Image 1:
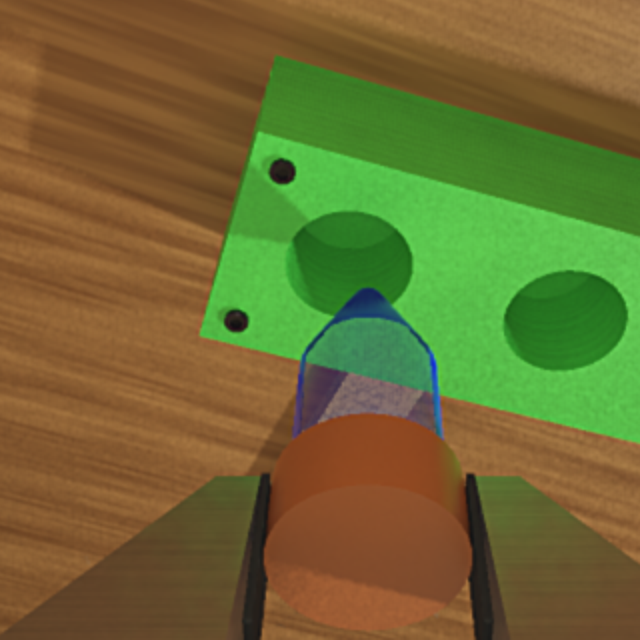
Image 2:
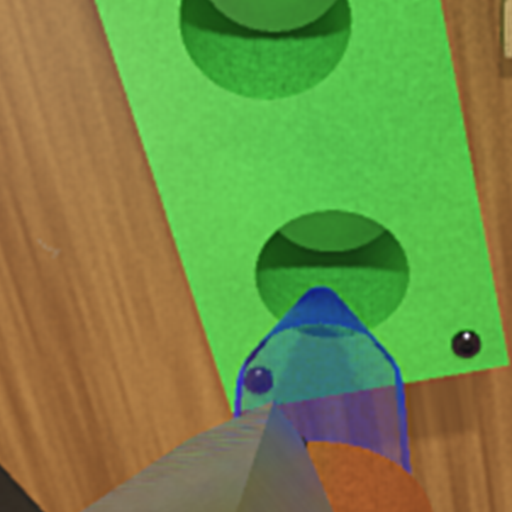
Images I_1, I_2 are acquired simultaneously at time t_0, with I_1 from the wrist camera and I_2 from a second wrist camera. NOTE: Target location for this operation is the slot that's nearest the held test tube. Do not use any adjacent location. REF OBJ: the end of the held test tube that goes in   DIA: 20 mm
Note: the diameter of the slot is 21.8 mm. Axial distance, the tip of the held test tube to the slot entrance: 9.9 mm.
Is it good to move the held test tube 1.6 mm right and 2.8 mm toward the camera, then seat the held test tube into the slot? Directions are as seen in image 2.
No. That move goes the wrong way. Move the held test tube 1.6 mm right and 2.8 mm away from the camera. Then push it straight in.
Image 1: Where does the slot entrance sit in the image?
[349, 266]
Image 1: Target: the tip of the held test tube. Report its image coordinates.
[367, 300]
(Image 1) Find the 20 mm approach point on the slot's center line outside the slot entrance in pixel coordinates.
[346, 339]
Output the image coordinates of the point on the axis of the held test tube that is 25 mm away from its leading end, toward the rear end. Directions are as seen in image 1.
[367, 407]
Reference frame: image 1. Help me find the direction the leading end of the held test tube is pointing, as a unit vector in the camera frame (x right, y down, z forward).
[0.00, -0.46, 0.89]
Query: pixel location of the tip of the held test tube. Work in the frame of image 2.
[320, 301]
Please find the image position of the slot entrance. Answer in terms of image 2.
[332, 275]
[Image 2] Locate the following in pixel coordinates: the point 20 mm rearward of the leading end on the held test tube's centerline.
[319, 403]
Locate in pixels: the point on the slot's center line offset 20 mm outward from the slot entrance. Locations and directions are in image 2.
[333, 367]
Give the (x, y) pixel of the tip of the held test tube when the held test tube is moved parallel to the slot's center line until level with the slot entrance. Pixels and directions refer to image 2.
[320, 259]
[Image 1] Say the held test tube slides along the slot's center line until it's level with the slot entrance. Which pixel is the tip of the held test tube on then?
[367, 265]
